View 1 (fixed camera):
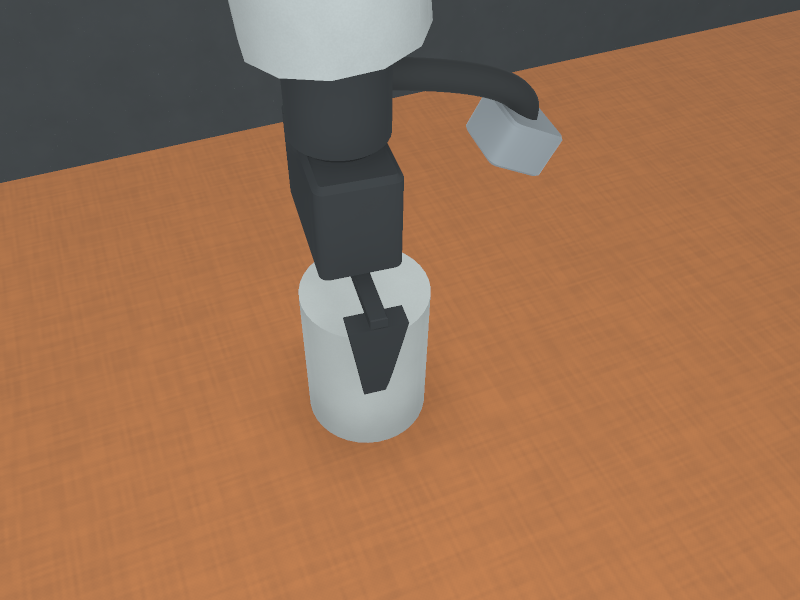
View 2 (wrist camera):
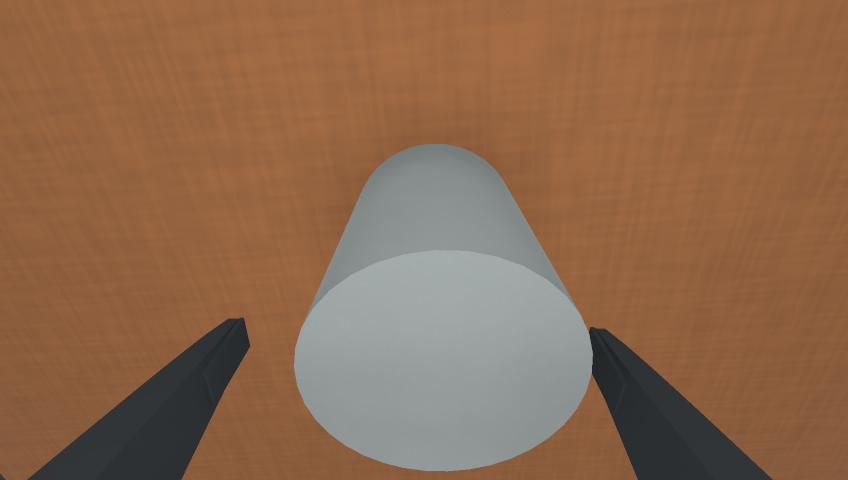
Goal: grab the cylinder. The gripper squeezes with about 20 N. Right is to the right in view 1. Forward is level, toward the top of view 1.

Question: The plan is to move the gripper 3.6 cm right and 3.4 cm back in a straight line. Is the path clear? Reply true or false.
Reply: false
